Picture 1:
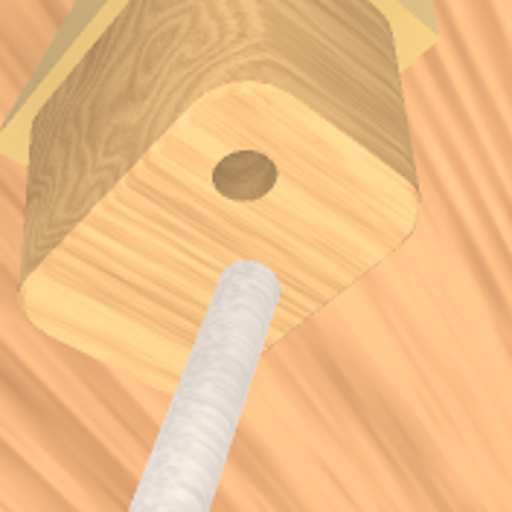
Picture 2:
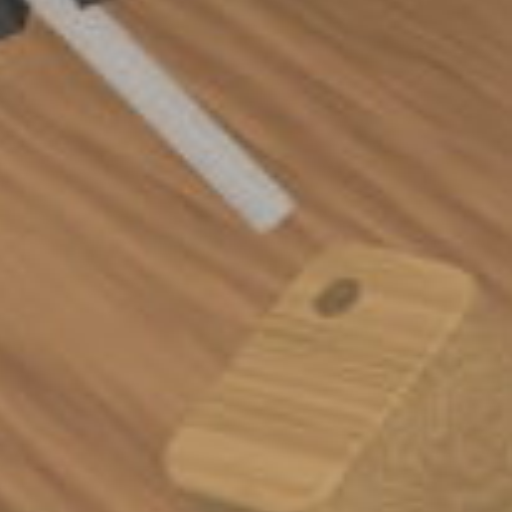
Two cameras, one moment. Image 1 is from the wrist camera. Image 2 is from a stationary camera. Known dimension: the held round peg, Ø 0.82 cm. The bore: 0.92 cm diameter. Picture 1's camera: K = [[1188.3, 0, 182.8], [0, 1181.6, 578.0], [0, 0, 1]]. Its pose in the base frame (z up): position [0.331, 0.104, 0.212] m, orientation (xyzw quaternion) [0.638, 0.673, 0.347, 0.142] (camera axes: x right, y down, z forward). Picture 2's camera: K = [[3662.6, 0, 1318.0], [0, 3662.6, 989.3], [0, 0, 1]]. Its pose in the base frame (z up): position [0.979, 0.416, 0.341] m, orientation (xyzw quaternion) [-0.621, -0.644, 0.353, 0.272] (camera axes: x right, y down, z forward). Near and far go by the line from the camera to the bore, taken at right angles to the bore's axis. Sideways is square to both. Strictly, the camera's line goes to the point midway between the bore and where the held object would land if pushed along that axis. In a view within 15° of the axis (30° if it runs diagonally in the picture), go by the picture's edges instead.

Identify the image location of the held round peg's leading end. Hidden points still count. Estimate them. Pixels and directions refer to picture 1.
[249, 287]

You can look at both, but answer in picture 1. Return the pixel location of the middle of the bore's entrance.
[244, 176]

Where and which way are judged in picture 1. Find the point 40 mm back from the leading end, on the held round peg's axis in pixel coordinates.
[177, 487]

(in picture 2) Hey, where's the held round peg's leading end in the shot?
[275, 215]

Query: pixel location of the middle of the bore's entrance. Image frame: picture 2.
[337, 298]

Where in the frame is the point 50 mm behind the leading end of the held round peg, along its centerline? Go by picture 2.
[64, 3]

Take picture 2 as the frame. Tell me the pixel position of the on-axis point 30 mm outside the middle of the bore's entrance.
[251, 181]

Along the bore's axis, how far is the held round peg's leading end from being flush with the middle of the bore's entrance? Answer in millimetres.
21.5 mm

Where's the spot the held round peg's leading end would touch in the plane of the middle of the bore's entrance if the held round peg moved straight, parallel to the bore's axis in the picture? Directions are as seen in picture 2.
[335, 298]

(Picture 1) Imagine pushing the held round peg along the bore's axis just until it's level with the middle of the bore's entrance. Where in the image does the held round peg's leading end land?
[242, 176]

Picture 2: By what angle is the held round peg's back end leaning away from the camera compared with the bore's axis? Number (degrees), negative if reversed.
17

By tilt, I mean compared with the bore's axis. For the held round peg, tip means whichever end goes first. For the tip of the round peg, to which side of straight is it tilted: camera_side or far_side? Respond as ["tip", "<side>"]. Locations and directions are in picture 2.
["tip", "camera_side"]

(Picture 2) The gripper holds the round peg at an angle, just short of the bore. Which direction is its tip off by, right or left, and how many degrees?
Right, 9 degrees

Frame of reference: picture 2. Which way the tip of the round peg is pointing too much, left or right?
It points too much to the right.
